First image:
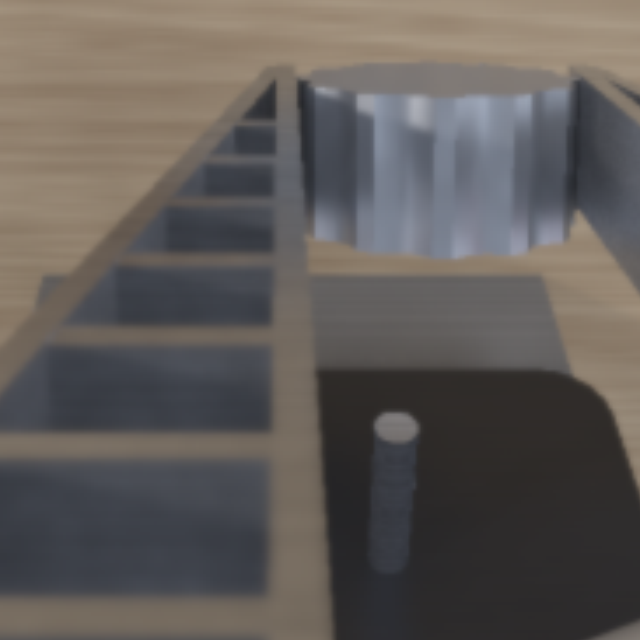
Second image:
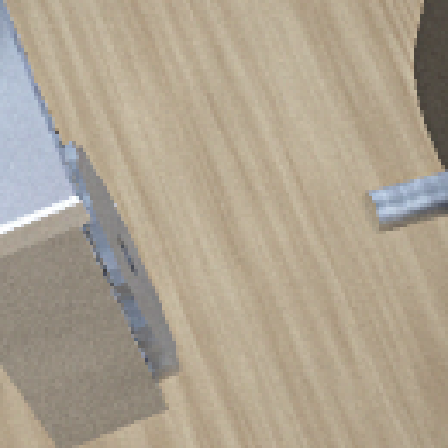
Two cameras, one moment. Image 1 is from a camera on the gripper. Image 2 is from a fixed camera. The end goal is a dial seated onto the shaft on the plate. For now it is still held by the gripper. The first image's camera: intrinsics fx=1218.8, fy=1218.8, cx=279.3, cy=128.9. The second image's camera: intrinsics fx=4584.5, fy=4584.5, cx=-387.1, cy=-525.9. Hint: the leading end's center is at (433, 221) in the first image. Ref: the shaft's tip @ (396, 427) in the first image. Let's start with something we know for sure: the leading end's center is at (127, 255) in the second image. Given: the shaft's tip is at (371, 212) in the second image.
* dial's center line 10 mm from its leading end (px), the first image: (435, 139)
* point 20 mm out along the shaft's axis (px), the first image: (404, 310)
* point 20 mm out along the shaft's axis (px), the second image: (230, 248)
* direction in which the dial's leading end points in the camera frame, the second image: [0.89, -0.43, -0.13]
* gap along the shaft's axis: 34 mm
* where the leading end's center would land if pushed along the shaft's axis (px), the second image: (363, 194)
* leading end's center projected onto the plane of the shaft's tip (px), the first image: (417, 427)
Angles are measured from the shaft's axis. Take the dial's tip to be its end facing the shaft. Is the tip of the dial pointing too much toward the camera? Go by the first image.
Yes
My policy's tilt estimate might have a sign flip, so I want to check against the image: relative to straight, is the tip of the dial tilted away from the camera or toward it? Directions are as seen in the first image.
The tip is tilted toward the camera.
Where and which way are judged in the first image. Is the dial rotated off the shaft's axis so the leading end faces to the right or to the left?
right
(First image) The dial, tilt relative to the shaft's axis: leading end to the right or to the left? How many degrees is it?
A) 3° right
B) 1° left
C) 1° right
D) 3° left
A
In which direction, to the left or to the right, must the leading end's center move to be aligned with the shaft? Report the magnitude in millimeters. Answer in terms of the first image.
3 mm left
